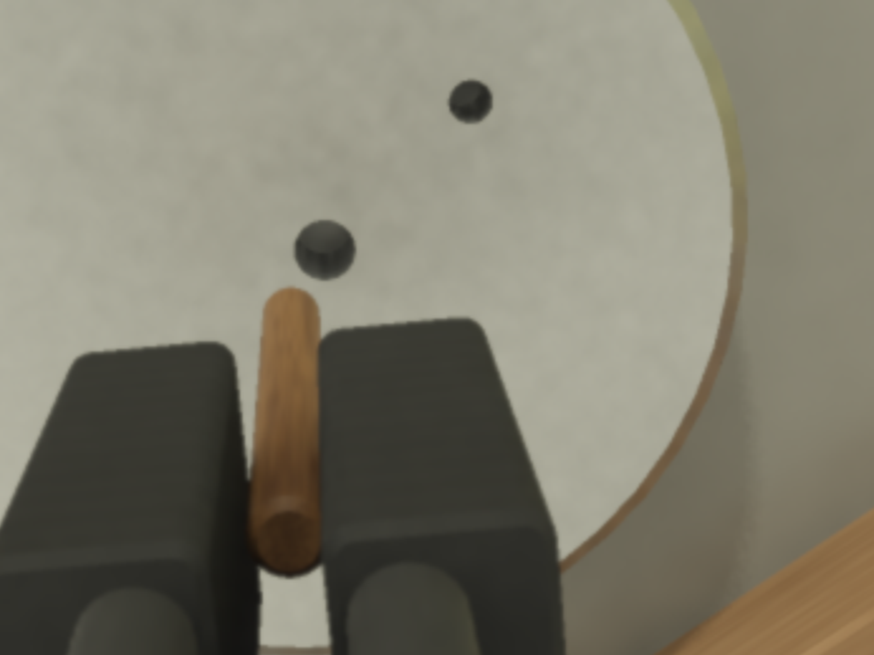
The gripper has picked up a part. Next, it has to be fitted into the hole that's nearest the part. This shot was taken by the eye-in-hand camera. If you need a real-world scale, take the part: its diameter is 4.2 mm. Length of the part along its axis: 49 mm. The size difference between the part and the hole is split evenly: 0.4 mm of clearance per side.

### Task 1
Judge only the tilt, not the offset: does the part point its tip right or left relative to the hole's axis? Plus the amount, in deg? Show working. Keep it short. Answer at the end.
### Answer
Tip at (291, 313)
30 mm back along its center line: (290, 429)
If it were straight, that would be at (287, 443)
The difference has a component of 2.9 px right
At about 17.49 px/mm, that's 2.9 / 17.49 = 0.2 mm
Its tail end leans asin(0.2 / 30) = 0° that way
So: 0°
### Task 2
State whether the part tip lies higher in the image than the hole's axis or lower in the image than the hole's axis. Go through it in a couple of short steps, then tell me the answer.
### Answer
Tip at (291, 313), hole at (324, 250)
Gap along the axis ≈ 14.2 mm
Pushed straight in, it lands at (292, 269)
Its miss has a component of 19.3 px down in the image
Scale that way ≈ 12.21 px/mm
Offset = 19.3 / 12.21 = 1.6 mm
So: lower
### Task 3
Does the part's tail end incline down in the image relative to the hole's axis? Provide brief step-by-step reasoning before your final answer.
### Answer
Tip at (291, 313)
30 mm back along its center line: (290, 429)
If it were straight, that would be at (287, 443)
The difference has a component of 14.2 px up in the image
At about 16.68 px/mm, that's 14.2 / 16.68 = 0.9 mm
Its tail end leans asin(0.9 / 30) = 2° that way, so its tip points down in the image
So: no
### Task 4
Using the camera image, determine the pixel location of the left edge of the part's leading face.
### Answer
(270, 313)
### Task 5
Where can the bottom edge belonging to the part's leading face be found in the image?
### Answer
(291, 333)
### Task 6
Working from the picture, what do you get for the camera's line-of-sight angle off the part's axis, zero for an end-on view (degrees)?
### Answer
13°
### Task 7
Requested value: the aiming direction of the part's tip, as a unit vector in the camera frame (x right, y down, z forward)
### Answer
[0.01, -0.22, 0.98]
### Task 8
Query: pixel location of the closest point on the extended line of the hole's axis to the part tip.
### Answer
(326, 292)
